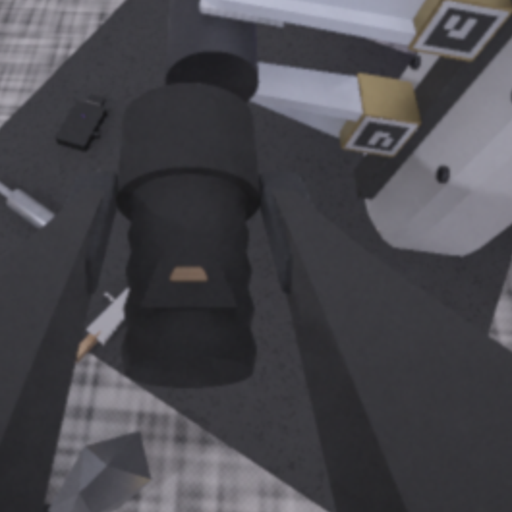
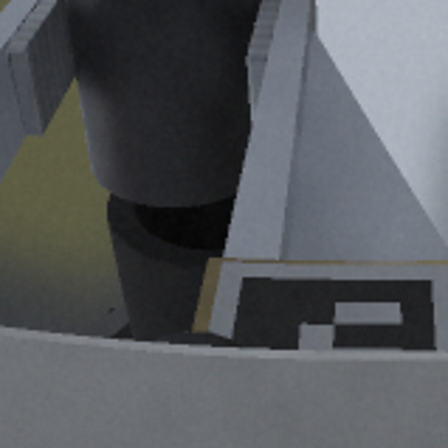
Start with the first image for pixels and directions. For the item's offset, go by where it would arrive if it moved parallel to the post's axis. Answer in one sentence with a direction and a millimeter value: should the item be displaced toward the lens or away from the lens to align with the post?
It should be displaced 2.2 mm toward the lens.
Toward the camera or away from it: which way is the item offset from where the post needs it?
Away
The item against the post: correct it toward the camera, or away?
toward the camera
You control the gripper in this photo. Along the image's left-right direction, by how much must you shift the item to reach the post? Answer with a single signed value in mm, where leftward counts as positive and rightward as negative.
-5.5 mm
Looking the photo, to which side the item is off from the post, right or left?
Left
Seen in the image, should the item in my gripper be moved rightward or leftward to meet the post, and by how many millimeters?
Rightward, 5.5 mm
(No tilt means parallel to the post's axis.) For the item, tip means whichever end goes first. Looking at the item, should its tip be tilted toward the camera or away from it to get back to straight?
away
